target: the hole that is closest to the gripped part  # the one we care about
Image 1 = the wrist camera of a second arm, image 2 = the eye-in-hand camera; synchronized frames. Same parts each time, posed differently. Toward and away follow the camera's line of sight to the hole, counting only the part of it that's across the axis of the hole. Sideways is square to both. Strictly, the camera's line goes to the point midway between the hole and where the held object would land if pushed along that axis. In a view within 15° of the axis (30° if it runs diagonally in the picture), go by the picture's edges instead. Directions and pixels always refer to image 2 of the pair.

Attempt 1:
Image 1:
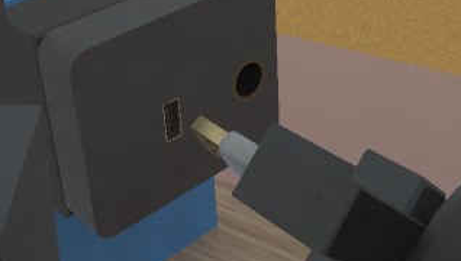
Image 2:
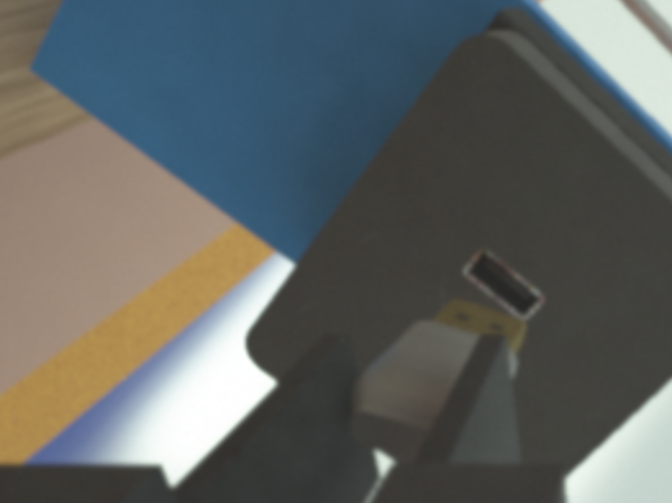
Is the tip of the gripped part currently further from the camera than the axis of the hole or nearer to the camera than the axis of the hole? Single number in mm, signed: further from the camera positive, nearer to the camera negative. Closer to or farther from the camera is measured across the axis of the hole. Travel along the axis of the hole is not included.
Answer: +2

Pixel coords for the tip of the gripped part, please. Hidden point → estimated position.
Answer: (488, 321)

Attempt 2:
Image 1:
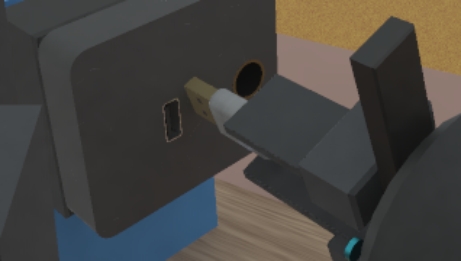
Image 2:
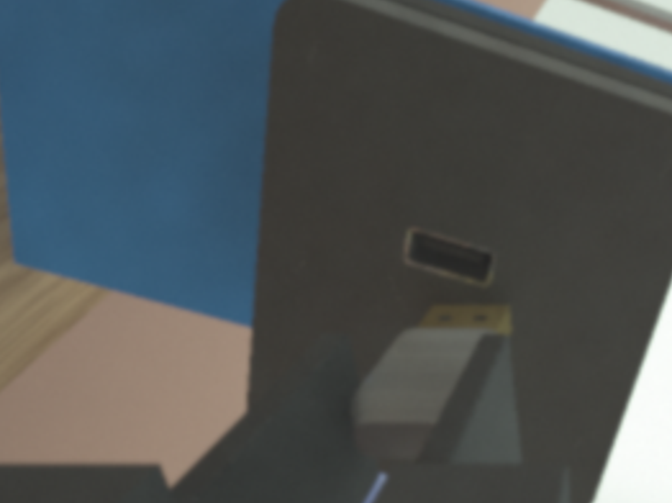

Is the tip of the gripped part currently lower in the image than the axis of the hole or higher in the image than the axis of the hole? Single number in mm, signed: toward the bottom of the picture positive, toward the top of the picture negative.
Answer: +10

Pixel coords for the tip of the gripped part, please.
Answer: (472, 317)

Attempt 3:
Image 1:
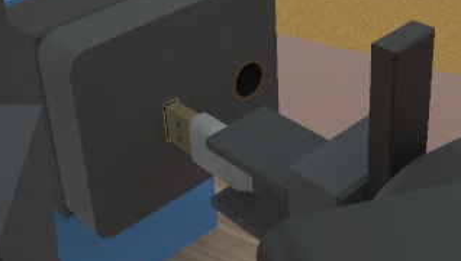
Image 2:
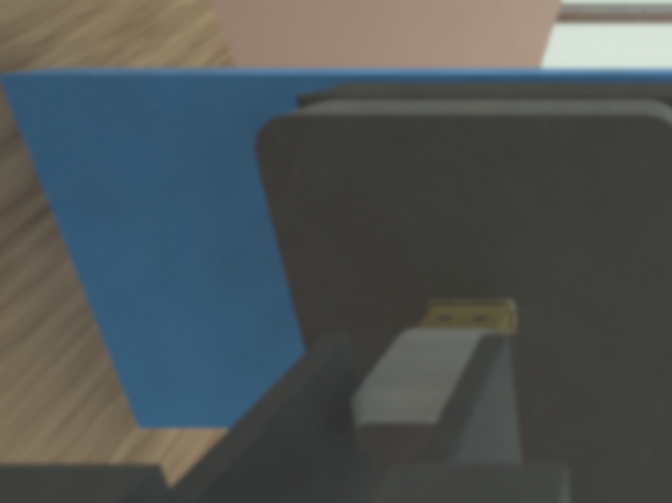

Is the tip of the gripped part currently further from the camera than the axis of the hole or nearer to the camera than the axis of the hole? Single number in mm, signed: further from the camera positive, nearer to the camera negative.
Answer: 0

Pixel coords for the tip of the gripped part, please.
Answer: (472, 317)
